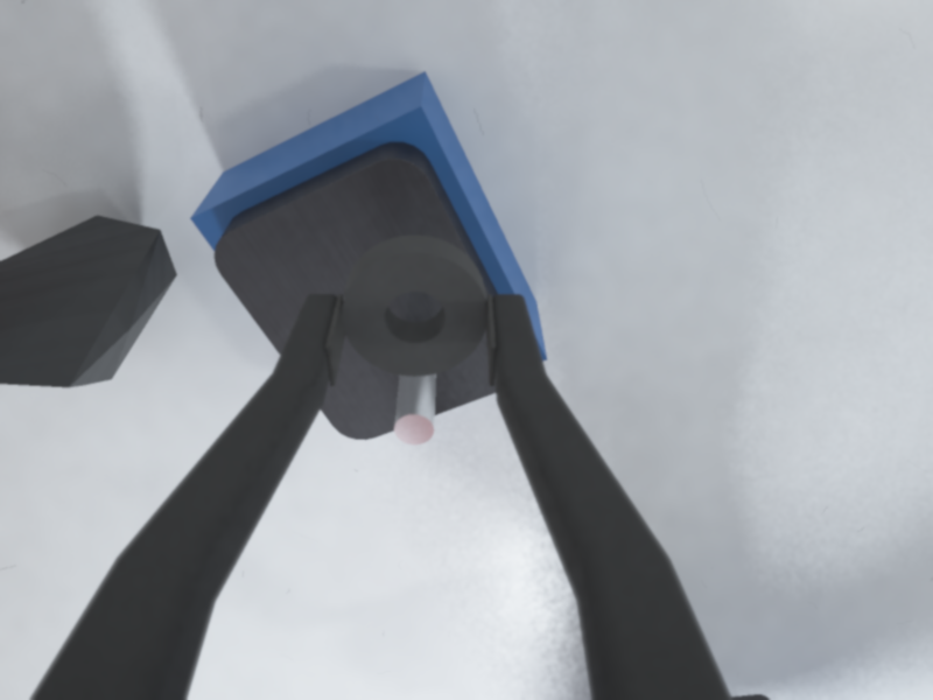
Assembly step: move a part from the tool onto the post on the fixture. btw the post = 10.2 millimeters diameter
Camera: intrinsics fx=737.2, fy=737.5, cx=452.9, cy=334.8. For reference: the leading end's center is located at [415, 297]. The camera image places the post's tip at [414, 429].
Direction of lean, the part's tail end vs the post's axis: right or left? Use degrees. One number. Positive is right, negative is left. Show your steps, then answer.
Leading end at [415, 297]
10 mm back along its center line: [415, 322]
If it were straight, that would be at [413, 322]
The difference has a component of 1.8 px right
At about 4.94 px/mm, that's 1.8 / 4.94 = 0.4 mm
Its tail end leans asin(0.4 / 10) = 2° that way, so its leading end points left
So: 2
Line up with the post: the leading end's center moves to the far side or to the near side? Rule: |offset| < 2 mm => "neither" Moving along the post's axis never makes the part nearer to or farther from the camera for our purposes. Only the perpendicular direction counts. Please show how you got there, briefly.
Leading end at [415, 297], post at [414, 429]
Gap along the axis ≈ 7.2 mm
Pushed straight on, it lands at [416, 281]
Its miss has a component of 147.7 px to the near side
Scale that way ≈ 3.42 px/mm
Offset = 147.7 / 3.42 = 43.2 mm
So: far side
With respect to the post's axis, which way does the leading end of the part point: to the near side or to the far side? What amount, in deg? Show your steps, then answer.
If it were straight, the part would be seen about 31° from end-on
It's seen about 30° from end-on
Its tail end leans 31 - 30 = 1° to the near side, so its leading end points to the far side
So: 1 degree to the far side
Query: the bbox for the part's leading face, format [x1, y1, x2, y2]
[345, 234, 484, 354]
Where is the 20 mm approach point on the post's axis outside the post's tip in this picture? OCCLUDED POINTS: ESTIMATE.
[410, 486]
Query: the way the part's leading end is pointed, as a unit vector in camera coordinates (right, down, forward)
[-0.04, -0.55, 0.83]
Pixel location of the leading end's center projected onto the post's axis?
[412, 449]
